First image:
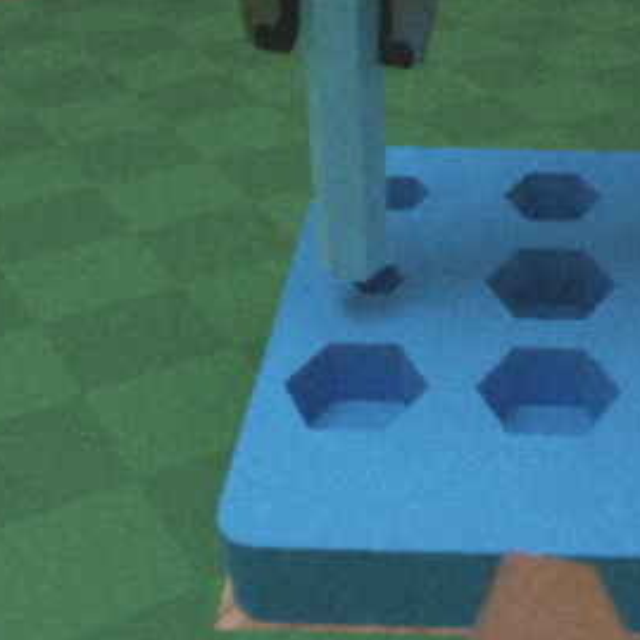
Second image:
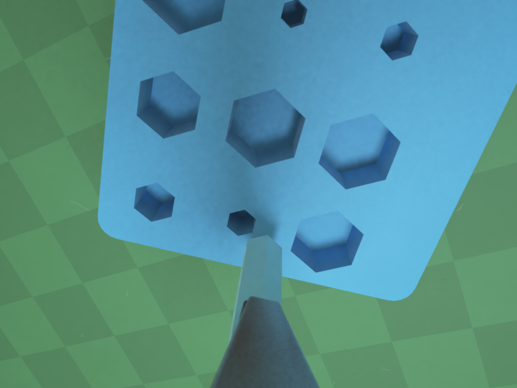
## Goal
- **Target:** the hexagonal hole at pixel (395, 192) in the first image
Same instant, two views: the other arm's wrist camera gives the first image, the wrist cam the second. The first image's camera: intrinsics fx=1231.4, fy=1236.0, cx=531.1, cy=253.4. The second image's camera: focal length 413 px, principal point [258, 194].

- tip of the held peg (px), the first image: [353, 265]
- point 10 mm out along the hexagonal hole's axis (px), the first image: [393, 157]
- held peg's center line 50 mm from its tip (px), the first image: [342, 47]
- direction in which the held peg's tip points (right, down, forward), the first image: [-0.05, 0.81, 0.58]
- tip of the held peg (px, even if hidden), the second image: [262, 251]
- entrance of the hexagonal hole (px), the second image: [154, 202]
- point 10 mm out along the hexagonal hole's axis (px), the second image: [146, 214]
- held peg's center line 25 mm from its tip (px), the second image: [258, 291]
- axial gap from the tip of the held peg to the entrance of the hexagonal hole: 11.1 mm
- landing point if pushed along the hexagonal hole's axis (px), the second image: [263, 235]
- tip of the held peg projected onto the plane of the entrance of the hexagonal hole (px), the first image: [357, 306]
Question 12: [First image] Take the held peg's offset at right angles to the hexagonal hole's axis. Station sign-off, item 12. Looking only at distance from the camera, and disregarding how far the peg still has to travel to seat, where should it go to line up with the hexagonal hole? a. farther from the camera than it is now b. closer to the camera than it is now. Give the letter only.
a
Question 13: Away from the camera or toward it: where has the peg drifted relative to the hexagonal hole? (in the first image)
Toward it
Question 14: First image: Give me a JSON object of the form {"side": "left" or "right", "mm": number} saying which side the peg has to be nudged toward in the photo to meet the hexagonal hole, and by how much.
{"side": "right", "mm": 10.9}
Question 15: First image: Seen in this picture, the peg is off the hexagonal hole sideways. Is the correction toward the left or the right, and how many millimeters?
Toward the right, 10.9 mm
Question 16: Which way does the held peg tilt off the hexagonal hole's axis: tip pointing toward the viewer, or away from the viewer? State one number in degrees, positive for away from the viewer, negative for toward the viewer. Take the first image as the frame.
-1
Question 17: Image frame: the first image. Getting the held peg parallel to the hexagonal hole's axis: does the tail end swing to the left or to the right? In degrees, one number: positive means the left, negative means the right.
2
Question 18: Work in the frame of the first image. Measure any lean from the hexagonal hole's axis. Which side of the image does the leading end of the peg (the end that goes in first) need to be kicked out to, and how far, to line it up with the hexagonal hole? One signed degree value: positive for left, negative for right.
-2°
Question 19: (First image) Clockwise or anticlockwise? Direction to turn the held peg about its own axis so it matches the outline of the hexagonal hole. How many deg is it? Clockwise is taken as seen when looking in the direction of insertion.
0°
